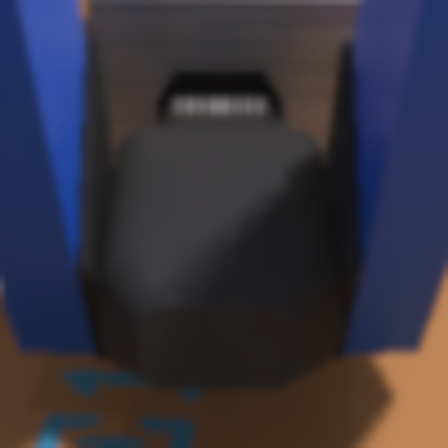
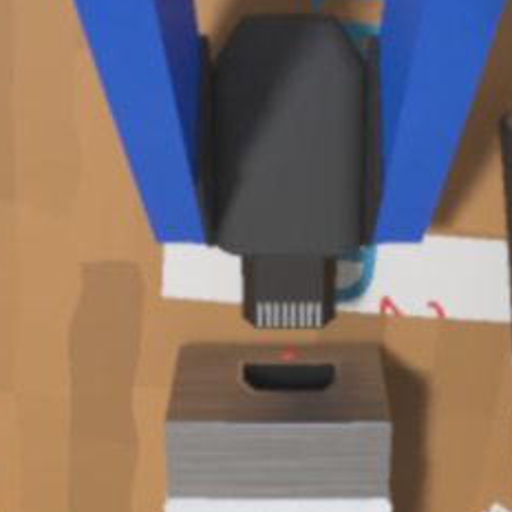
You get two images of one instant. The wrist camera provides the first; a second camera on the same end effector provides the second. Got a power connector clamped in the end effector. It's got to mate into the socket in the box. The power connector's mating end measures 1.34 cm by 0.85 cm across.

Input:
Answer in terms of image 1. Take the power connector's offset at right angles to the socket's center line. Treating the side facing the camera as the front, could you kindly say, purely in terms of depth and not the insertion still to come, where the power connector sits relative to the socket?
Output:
In front of it

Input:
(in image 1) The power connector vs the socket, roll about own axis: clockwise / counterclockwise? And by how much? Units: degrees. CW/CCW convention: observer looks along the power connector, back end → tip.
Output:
0°

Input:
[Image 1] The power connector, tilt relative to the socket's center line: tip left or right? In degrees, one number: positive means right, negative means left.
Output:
0

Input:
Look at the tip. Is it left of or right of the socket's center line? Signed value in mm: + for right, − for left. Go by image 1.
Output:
0
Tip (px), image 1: (219, 135)
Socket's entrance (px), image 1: (219, 108)
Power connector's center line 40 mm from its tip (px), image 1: (219, 333)
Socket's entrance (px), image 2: (289, 377)
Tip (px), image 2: (289, 316)
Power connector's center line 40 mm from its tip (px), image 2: (289, 38)
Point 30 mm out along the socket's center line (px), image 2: (289, 184)
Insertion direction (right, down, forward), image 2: [0.00, 0.95, 0.32]
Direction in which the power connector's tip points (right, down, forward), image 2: [0.00, 0.95, 0.32]
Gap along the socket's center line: 11 mm
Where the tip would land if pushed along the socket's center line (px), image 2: (289, 382)
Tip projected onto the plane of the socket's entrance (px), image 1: (219, 96)
